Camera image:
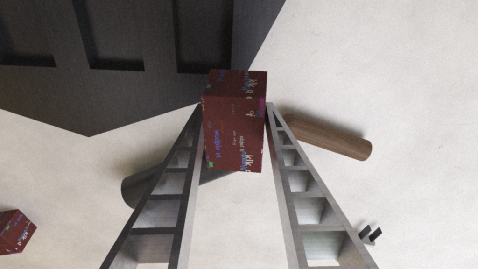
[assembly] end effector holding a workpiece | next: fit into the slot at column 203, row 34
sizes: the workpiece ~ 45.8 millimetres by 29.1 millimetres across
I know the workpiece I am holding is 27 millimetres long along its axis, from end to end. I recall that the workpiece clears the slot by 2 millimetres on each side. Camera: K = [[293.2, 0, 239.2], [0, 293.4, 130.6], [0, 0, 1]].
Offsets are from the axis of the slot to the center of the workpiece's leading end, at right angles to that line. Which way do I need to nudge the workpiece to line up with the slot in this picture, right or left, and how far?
Left, 23.5 mm
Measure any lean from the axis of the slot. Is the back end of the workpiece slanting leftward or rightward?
It slants leftward.
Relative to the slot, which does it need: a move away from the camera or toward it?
toward
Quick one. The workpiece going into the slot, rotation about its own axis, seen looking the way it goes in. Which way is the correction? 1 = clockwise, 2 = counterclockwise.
1
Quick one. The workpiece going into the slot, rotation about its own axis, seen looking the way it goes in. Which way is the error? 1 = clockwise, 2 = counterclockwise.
2
